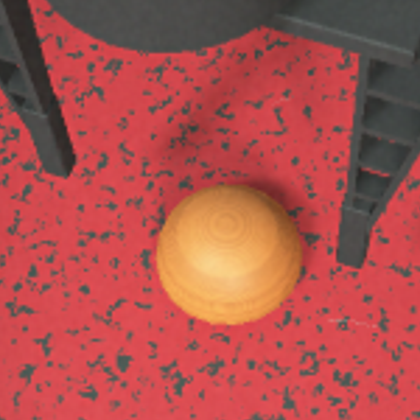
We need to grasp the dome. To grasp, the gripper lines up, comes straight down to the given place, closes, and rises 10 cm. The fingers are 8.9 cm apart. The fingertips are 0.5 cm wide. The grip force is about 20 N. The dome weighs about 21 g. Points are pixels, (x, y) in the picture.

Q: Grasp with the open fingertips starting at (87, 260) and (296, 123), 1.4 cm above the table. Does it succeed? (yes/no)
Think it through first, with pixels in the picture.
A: Way in: clear.
The fingers overlap it by 0.2 cm from their tips.
They only catch its edge, so the first finger pushes it aside.
Answer: no
